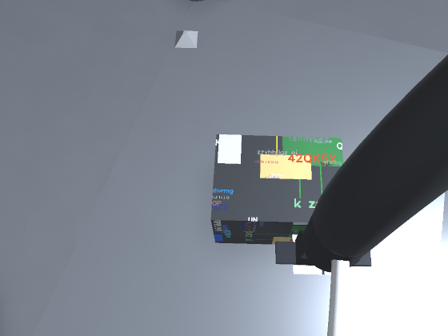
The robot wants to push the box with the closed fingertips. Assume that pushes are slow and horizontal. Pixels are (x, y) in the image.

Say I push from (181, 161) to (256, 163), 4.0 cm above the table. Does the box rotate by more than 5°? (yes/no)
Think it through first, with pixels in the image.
In the image, it goes mostly right.
The center of mass is at (276, 192).
The push's line passes above the center of mass.
Pushing right, above the center of mass, turns it clockwise.
Answer: yes
